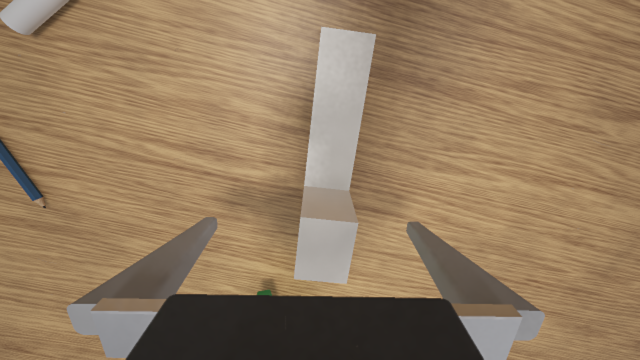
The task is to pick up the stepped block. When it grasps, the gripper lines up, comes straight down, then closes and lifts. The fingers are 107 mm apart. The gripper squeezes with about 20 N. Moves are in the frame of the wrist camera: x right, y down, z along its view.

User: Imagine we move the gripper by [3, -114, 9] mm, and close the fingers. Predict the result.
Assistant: The fingers miss it, and close on air.
